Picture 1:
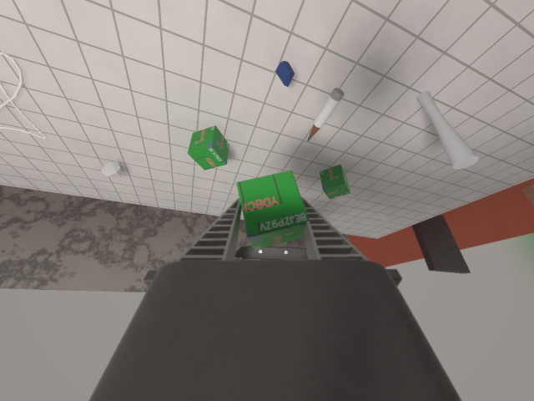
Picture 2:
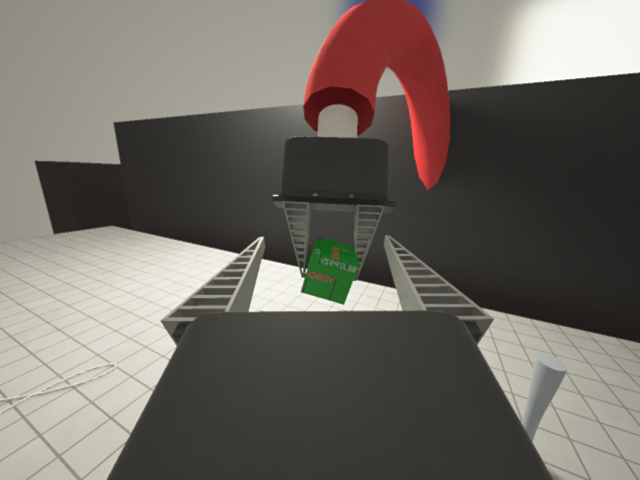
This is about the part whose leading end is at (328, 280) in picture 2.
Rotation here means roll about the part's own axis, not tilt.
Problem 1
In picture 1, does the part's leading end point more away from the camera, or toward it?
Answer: away
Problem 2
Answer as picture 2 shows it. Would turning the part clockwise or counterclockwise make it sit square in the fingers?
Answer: counterclockwise
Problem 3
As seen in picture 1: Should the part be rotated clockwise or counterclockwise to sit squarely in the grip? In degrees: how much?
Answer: clockwise, 14°
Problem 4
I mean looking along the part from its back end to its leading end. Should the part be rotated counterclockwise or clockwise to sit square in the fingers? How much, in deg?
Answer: clockwise, 14°
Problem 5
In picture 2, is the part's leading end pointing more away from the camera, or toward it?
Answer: toward
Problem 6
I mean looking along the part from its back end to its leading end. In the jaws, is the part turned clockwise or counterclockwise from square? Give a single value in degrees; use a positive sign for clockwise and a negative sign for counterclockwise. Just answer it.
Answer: -14
